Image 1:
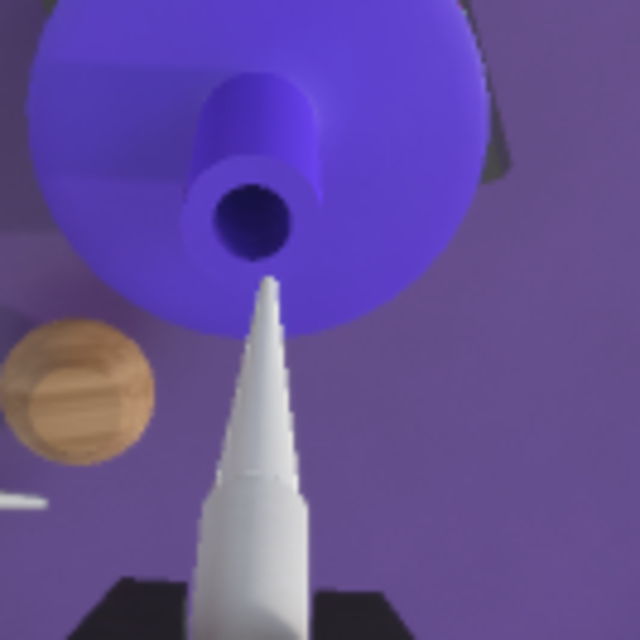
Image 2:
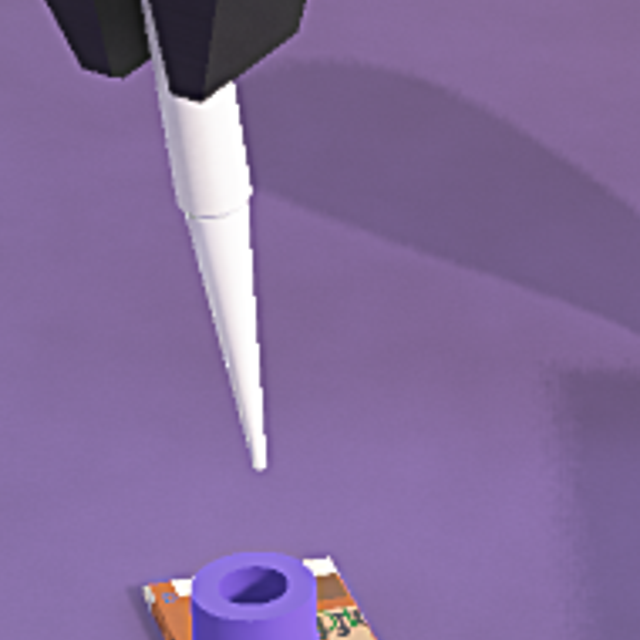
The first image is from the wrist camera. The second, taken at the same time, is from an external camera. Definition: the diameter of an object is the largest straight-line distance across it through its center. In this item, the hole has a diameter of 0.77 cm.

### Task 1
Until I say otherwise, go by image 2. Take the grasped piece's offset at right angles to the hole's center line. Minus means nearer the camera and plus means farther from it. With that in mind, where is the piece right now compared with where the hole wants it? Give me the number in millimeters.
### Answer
-1.3 mm
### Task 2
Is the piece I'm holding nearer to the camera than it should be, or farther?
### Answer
It's nearer than it should be.
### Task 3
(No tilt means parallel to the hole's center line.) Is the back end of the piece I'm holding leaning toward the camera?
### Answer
Yes.
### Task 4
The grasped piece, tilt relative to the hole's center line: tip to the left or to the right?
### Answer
Right
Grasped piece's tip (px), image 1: (268,282)
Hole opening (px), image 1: (252,223)
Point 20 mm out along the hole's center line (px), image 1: (248,295)
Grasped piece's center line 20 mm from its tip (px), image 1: (261,407)
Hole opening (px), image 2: (253,585)
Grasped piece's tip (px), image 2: (259,465)
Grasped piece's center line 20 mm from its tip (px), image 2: (233,312)
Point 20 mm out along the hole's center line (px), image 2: (248,424)
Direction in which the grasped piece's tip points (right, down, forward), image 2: [0.09, 0.89, 0.45]
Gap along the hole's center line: 15.7 mm
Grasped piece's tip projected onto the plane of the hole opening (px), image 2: (263,591)
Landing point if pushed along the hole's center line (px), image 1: (269,226)
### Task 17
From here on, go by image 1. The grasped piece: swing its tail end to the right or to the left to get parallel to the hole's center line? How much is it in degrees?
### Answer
1° right
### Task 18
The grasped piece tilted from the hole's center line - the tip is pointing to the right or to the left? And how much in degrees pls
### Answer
1° right
